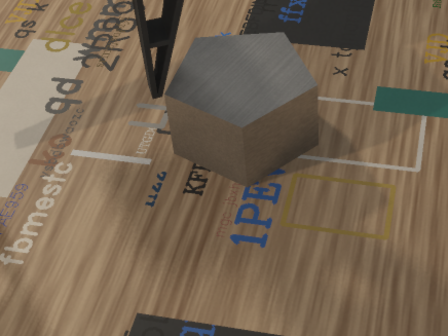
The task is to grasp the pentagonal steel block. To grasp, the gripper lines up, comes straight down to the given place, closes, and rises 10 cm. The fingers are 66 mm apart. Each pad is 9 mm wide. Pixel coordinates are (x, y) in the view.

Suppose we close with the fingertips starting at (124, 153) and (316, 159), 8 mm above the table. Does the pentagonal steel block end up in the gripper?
No
